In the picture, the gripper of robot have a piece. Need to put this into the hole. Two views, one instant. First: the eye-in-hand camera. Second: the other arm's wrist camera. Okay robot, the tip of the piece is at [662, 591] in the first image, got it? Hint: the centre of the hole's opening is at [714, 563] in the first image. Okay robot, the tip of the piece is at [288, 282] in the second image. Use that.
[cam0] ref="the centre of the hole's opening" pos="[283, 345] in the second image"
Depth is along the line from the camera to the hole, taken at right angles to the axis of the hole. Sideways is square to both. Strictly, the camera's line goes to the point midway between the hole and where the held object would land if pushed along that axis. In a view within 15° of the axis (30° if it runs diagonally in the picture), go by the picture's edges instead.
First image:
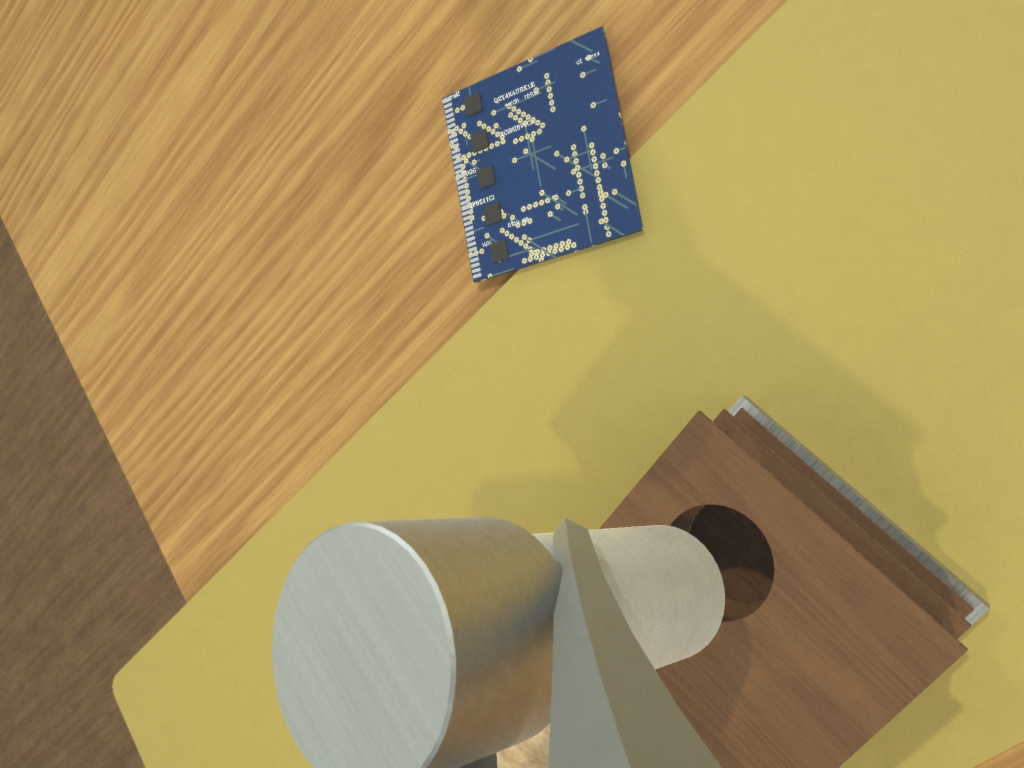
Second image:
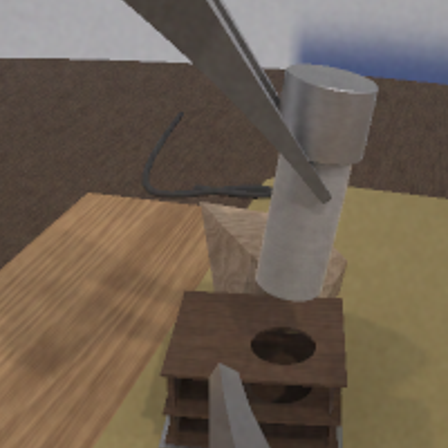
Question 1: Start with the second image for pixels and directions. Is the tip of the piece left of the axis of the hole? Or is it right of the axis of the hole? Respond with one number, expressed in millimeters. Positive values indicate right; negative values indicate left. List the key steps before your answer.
Tip at [288, 282], hole at [283, 345]
Gap along the axis ≈ 32.5 mm
Pushed straight in, it lands at [285, 342]
Its miss has a component of 2.2 px right
Scale that way ≈ 2.15 px/mm
Offset = 2.2 / 2.15 = 1.0 mm
Answer: 1.0
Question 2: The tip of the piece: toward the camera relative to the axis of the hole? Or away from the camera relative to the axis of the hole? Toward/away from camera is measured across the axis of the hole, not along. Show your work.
The second image: tip at [288, 282], hole at [283, 345]
The first image: tip at [662, 591], hole at [714, 563]
Let g be the gap along the axis, d the offset away from the second image's camera, and s the offset to the right in the second image
s ≈ 1.0 mm
In the second image it looks 27.6 mm out along the axis: 0.81 g + 0.58 d = 27.6
In the first image it looks 13.4 mm out along the axis: 0.34 g + 0.91 d + 0.25 s = 13.4
Solving: g = 32.4 mm, d = 2.3 mm
Answer: Away
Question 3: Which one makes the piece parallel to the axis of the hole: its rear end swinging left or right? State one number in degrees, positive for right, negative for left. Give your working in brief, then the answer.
Tip at [288, 282]
50 mm back along its center line: [311, 178]
If it were straight, that would be at [293, 177]
The difference has a component of 18.5 px right
At about 2.43 px/mm, that's 18.5 / 2.43 = 7.6 mm
Its rear end leans asin(7.6 / 50) = 9° that way, so its tip points left
Answer: -9
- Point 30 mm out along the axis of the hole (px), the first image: [675, 586]
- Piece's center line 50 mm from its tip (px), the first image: [534, 618]
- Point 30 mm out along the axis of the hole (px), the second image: [286, 289]
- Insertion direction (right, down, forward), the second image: [0.03, 0.88, 0.46]
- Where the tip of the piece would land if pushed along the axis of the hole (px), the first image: [706, 566]
